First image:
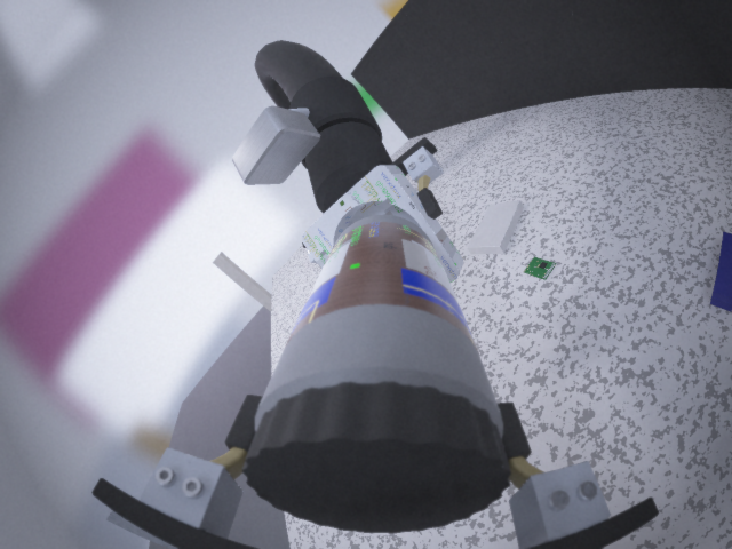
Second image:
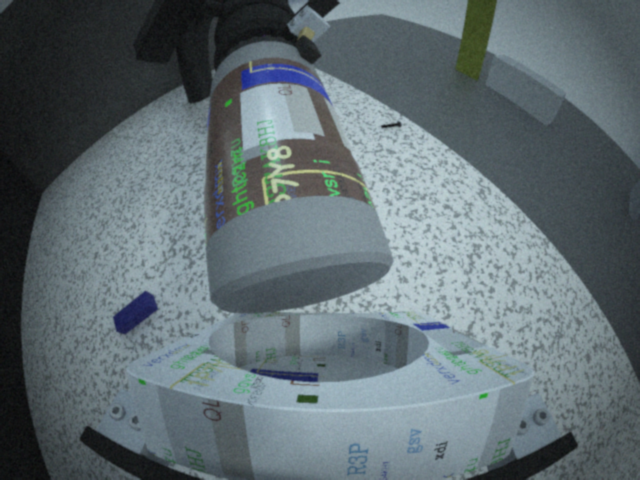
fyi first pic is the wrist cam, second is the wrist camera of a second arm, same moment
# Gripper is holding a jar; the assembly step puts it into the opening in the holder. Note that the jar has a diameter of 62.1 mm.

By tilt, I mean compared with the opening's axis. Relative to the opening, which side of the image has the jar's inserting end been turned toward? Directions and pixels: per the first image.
Left
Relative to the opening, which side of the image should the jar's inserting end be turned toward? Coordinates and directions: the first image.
Right
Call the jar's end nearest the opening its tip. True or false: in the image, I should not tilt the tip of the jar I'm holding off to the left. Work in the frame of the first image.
True
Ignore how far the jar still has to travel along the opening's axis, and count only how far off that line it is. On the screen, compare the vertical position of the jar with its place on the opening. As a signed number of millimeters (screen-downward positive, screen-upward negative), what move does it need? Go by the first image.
-3 mm
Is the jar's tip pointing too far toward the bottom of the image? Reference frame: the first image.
No
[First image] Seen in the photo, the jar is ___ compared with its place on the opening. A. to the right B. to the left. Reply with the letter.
A
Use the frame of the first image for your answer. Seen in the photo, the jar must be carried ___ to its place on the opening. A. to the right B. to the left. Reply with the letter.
B
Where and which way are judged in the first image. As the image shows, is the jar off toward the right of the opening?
Yes
